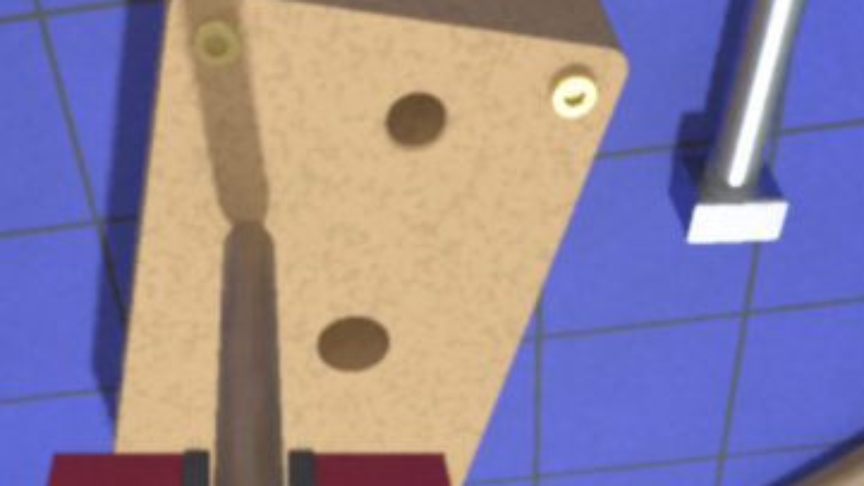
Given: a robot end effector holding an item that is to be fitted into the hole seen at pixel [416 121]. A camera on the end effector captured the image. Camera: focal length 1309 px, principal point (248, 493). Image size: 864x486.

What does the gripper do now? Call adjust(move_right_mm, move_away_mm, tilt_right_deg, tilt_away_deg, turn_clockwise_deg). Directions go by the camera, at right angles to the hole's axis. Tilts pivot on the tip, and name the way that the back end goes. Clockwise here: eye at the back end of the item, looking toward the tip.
adjust(21.3, -11.8, -1, 12, 0)
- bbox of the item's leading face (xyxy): [230, 218, 267, 252]
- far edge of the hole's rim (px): (417, 148)
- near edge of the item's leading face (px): (246, 218)
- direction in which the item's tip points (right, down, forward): [0.00, -0.57, 0.82]
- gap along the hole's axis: 1.7 mm
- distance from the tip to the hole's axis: 24.4 mm
